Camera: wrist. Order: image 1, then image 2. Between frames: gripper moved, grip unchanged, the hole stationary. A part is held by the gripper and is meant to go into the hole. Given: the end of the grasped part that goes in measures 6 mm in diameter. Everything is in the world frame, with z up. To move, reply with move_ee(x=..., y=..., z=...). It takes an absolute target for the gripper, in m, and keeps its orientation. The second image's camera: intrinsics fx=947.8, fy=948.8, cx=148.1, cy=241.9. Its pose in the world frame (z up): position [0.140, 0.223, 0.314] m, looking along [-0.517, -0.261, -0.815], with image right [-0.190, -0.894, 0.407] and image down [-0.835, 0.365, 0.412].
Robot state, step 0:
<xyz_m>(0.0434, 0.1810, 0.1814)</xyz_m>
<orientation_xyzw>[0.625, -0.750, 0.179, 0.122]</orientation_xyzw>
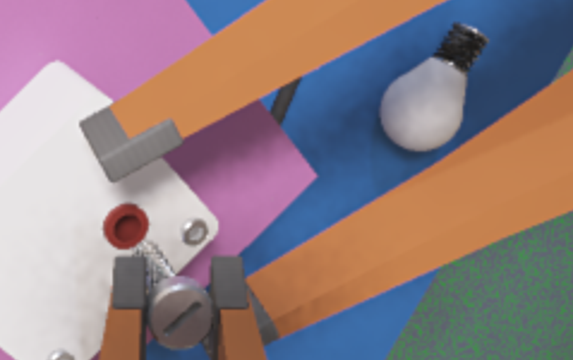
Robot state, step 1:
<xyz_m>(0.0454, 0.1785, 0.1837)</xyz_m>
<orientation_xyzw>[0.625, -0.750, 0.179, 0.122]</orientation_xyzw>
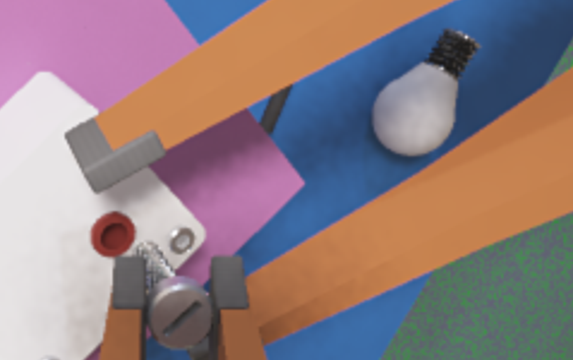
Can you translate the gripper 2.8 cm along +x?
move_ee(x=0.0734, y=0.1785, z=0.1837)
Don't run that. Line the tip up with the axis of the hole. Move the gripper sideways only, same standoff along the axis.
move_ee(x=0.0445, y=0.1806, z=0.1837)
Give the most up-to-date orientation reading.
[0.625, -0.750, 0.179, 0.122]
